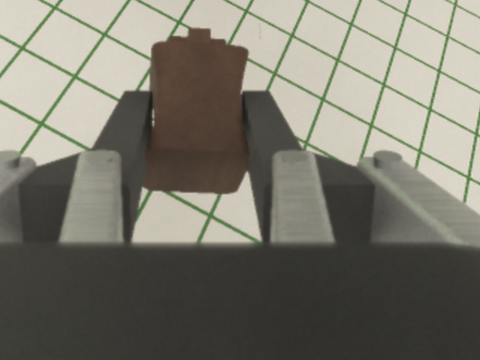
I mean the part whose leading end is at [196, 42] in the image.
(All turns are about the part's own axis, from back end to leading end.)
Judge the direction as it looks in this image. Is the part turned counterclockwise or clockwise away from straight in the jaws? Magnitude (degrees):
Clockwise, 5.6 deg
